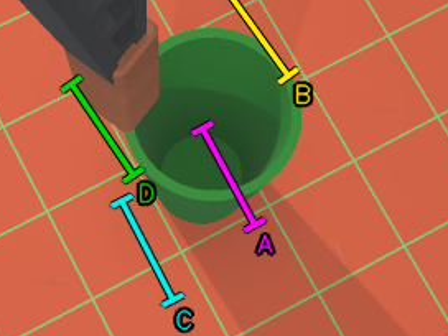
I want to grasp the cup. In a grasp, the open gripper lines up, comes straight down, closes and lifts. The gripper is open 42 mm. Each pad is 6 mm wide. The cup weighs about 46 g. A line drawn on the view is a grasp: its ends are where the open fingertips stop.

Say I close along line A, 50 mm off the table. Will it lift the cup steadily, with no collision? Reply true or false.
true
